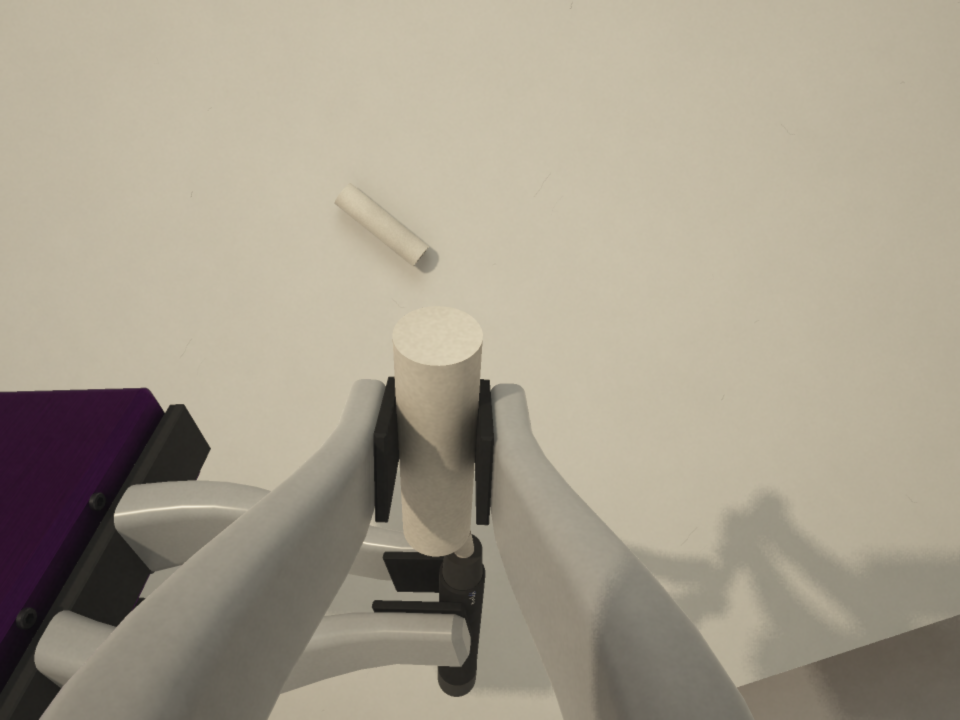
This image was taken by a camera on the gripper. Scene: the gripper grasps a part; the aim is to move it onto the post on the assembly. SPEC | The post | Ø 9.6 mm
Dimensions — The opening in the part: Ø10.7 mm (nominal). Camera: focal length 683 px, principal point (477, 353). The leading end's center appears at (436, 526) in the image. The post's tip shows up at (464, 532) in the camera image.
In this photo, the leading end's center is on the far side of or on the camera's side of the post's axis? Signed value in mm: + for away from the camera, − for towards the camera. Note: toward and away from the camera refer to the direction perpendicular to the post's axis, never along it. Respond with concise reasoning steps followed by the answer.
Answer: Leading end at (436, 526), post at (464, 532)
Gap along the axis ≈ 3.8 mm
Pushed straight on, it lands at (436, 536)
Its miss has a component of 4.9 px towards the camera
Scale that way ≈ 3.94 px/mm
Offset = 4.9 / 3.94 = 1.2 mm
Answer: -1.2
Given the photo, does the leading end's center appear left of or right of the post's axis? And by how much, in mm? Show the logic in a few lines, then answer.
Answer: Leading end at (436, 526), post at (464, 532)
Gap along the axis ≈ 3.8 mm
Pushed straight on, it lands at (436, 536)
Its miss has a component of 27.6 px left
Scale that way ≈ 4.51 px/mm
Offset = 27.6 / 4.51 = 6.1 mm
Answer: 6.1 mm left
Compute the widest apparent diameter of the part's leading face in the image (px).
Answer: 67
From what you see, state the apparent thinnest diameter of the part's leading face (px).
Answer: 58
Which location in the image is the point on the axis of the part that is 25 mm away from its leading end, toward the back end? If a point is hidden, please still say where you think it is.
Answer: (437, 454)
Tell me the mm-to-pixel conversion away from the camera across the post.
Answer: 3.9
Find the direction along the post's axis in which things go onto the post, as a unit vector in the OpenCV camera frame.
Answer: [-0.04, 0.73, 0.68]
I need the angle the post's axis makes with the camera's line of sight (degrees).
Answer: 33
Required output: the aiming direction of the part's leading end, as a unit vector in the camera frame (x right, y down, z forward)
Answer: [-0.04, 0.73, 0.68]
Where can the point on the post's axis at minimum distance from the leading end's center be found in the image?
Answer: (465, 522)
